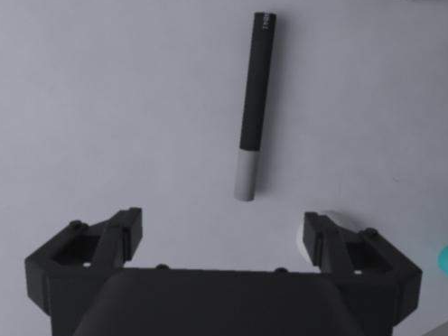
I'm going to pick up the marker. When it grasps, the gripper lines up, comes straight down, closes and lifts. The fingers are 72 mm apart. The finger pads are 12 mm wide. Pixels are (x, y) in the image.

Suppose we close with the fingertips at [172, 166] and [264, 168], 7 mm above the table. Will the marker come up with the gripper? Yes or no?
Yes
